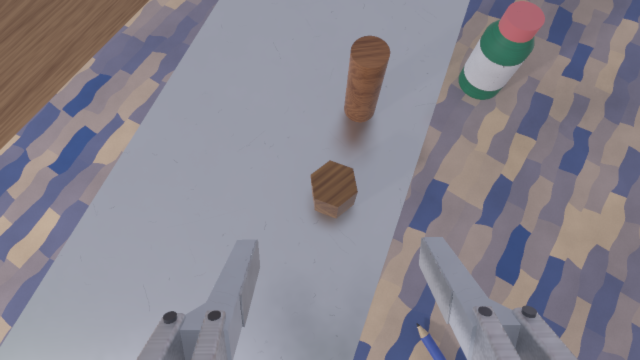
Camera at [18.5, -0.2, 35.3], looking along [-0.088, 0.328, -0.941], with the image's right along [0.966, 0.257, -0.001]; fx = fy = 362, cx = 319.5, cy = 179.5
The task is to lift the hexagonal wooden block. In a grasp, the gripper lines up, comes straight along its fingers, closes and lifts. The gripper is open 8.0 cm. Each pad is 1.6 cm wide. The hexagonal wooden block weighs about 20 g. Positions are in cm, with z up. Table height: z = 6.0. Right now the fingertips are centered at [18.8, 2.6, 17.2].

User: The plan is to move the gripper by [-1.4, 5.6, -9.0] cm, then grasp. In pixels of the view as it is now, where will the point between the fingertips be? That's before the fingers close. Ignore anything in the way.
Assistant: [333, 194]

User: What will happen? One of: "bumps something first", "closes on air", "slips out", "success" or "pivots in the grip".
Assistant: success

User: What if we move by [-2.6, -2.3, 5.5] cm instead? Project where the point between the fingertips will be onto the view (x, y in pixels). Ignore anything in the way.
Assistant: [257, 273]

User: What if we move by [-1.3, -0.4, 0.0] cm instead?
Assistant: [312, 252]

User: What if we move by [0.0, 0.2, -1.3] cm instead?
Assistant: [339, 252]

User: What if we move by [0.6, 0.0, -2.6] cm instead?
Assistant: [347, 261]
